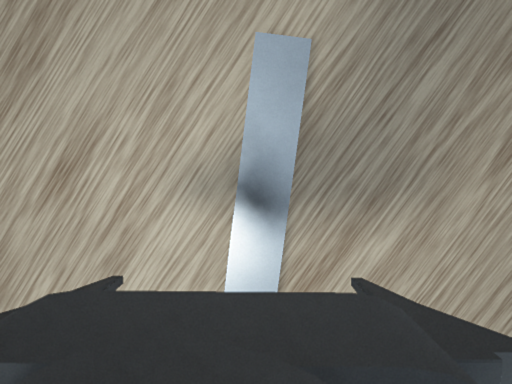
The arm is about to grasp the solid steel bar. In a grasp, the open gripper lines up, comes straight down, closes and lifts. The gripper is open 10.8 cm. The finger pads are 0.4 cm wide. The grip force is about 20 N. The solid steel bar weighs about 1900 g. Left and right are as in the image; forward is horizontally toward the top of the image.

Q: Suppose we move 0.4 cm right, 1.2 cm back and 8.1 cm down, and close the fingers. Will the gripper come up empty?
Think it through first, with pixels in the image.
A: Open fingertips: [180, 253] and [321, 254]
Their height above the table: 3.1 cm
Way in: clear.
Between the pads: nothing. They close 0.3 cm short of it.
Answer: Yes
